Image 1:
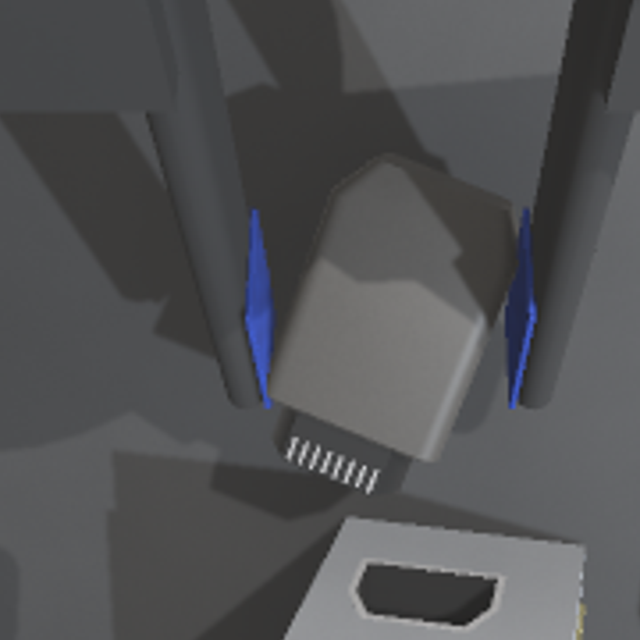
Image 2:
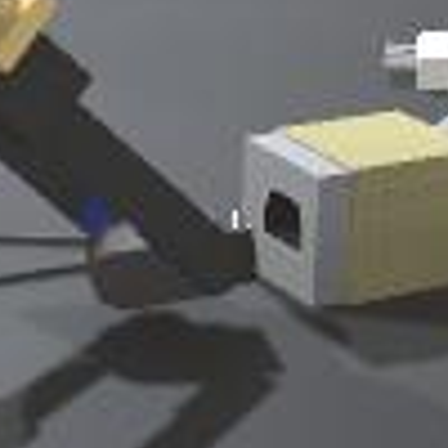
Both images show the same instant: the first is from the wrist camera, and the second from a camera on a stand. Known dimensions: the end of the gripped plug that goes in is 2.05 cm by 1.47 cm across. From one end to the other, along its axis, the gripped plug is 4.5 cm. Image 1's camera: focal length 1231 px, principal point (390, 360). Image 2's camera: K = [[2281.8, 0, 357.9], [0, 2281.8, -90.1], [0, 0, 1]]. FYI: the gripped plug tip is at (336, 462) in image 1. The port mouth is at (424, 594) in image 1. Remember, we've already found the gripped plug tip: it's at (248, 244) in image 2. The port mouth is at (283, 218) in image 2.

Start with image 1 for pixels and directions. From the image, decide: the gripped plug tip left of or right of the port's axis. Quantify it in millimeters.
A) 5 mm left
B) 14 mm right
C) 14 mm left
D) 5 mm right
C
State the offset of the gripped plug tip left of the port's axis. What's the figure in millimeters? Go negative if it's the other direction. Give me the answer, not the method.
14
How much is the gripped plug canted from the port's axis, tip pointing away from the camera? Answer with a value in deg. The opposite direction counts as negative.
-3
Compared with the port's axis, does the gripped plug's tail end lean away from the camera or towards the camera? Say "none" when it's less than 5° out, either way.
none
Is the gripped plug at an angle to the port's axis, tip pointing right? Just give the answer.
No
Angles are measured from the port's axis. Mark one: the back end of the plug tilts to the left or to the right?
right
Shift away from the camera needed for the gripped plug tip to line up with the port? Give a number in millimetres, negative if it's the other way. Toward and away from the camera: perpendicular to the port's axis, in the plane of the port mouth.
-3
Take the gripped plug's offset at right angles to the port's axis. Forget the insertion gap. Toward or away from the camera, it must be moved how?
Toward the camera
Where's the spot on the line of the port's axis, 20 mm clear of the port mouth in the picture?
(429, 475)
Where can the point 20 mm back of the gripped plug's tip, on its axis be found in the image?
(383, 340)
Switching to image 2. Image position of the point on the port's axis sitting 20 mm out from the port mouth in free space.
(224, 228)
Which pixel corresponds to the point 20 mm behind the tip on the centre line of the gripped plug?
(178, 255)
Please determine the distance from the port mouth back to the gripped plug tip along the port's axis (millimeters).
20
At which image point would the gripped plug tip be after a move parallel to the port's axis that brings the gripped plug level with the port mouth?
(309, 233)
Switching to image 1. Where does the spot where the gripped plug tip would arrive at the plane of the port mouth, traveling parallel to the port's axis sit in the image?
(334, 582)
